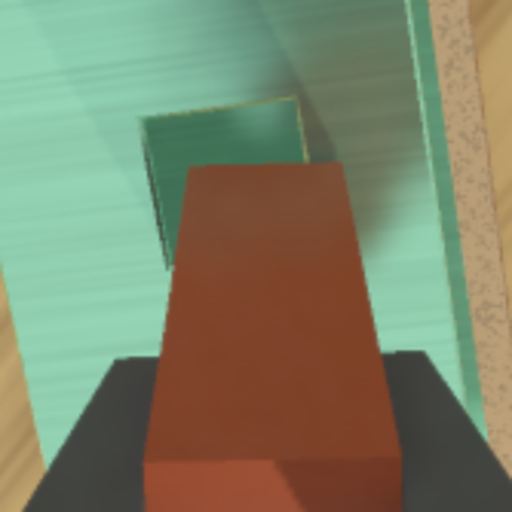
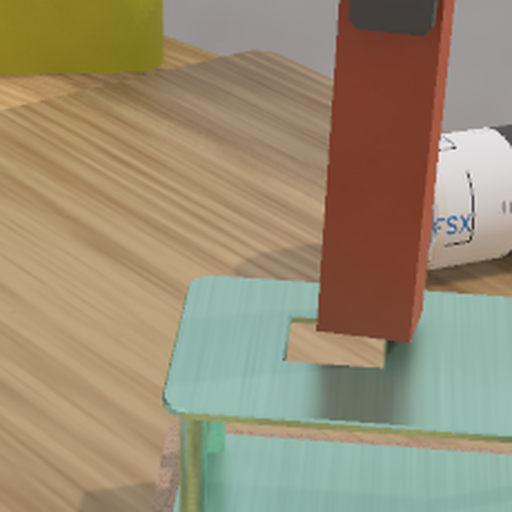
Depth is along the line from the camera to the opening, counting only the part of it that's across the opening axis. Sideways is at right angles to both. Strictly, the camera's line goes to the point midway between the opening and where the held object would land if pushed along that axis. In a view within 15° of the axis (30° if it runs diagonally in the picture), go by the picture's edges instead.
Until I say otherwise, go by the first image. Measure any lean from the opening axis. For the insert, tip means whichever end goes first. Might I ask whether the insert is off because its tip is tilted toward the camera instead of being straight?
No

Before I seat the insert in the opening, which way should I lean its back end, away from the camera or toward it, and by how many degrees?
Away from the camera, by 4 degrees.

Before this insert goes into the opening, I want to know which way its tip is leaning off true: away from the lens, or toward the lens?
Away from the lens

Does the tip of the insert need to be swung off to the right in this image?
Yes.

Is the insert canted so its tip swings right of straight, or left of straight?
Left

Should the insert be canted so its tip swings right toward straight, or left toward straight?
Right

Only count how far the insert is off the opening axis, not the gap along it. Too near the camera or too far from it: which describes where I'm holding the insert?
Too far from it.

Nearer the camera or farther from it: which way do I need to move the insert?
Nearer the camera.

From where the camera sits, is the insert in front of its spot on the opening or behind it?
behind

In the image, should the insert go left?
Yes

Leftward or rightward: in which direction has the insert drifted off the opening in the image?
Rightward

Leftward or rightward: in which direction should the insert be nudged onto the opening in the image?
Leftward

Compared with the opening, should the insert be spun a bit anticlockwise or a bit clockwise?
anticlockwise

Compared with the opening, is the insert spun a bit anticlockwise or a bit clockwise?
clockwise
